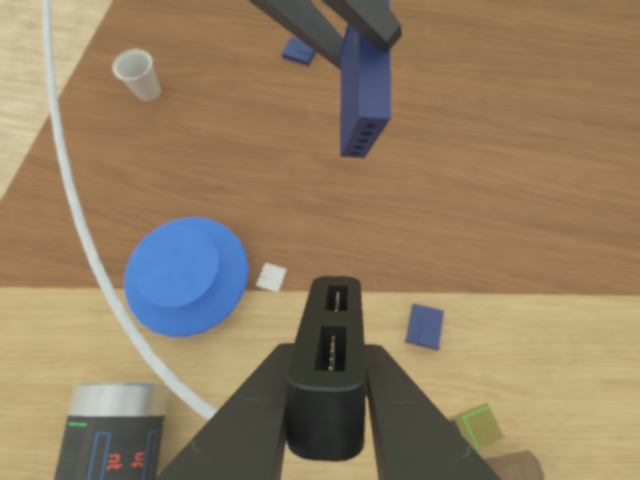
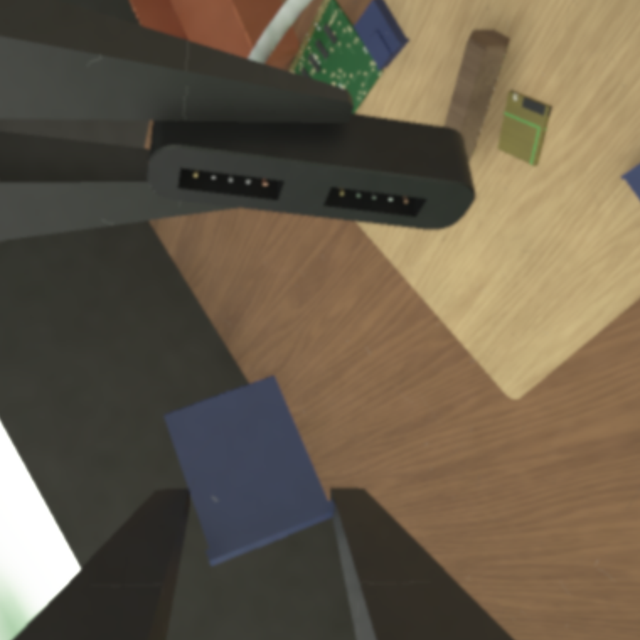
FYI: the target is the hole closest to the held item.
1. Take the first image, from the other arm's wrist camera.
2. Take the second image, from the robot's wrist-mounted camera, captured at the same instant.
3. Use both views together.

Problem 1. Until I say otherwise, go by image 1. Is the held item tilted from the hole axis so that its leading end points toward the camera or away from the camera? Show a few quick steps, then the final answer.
If it were straight, the held item would be seen about 91° from end-on
It's seen about 112° from end-on
Its back end leans 112 - 91 = 21° away from the camera, so its leading end points toward the camera
Answer: Toward
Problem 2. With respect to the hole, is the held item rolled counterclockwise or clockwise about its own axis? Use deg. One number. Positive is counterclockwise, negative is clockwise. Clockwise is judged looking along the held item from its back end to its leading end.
11
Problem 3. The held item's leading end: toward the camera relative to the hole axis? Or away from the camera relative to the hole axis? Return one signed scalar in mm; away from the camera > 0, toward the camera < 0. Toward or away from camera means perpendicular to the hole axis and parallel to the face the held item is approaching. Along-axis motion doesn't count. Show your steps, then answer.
Image 1: leading end at [362, 140], hole at [332, 346]
Image 2: leading end at [220, 399], hole at [230, 184]
Let g be the gap along the axis, d the offset away from image 1's camera, and s the offset to the right in image 1
s ≈ 6.7 mm
In image 1 it looks 46.3 mm out along the axis: 0.89 g + 0.46 d - 0.02 s = 46.3
In image 2 it looks -1.6 mm across the axis (right is positive): 0.99 d - 0.13 s = -1.6
Solving: g = 52.6 mm, d = -0.7 mm
Answer: -0.7
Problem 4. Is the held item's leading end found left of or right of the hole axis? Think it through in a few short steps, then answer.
Leading end at [362, 140], hole at [332, 346]
Gap along the axis ≈ 52.7 mm
Pushed straight in, it lands at [357, 348]
Its miss has a component of 25.6 px right
Scale that way ≈ 3.81 px/mm
Offset = 25.6 / 3.81 = 6.7 mm
Answer: Right
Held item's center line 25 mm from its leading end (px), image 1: [362, 41]
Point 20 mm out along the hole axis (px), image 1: [332, 273]
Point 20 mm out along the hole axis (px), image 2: [229, 253]
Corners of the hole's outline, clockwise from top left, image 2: [180, 167], [284, 180], [278, 200], [177, 188]
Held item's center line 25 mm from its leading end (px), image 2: [263, 513]
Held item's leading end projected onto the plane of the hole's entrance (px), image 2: [224, 202]
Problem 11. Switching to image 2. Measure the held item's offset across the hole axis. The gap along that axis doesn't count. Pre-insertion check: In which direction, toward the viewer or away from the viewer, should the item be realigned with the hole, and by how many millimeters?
Toward the viewer, 6.6 mm
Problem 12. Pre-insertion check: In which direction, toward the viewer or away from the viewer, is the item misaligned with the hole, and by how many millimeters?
Away from the viewer, 6.6 mm
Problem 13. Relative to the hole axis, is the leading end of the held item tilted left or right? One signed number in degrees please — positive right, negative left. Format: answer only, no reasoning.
-21
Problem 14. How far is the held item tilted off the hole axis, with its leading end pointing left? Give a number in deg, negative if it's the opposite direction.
21
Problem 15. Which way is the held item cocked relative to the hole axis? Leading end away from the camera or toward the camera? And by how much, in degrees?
Toward, 2°
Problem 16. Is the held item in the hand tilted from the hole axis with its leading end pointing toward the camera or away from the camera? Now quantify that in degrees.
Toward, 2°
